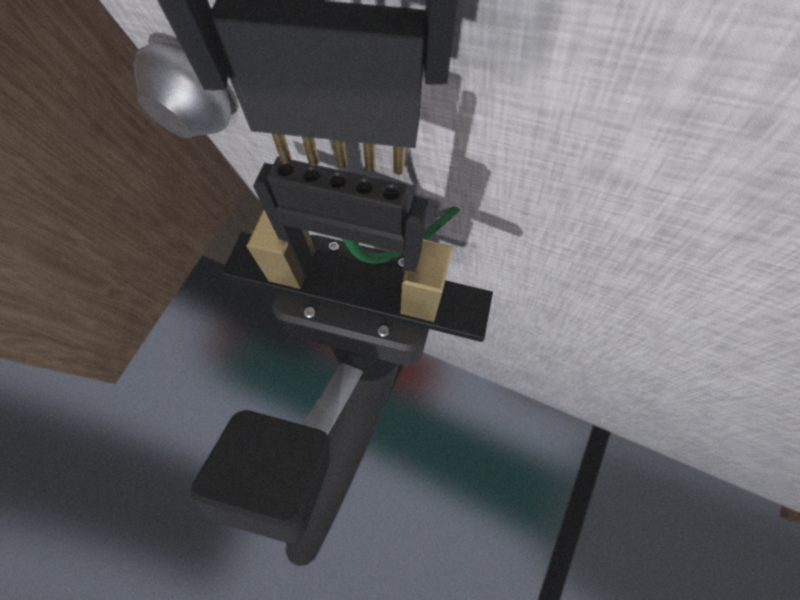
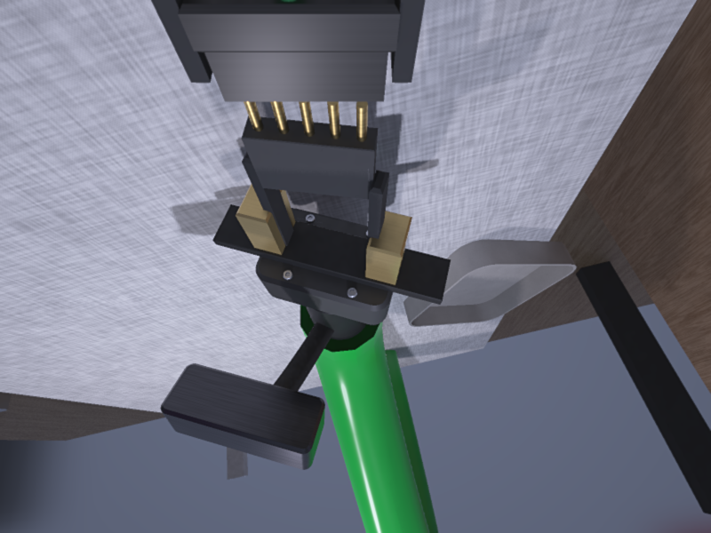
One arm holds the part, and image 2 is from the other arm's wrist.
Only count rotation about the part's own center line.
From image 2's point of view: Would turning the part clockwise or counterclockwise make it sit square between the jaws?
clockwise
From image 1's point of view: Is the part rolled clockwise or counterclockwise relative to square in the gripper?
clockwise
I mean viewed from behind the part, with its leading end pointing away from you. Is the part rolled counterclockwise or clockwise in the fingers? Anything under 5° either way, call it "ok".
clockwise
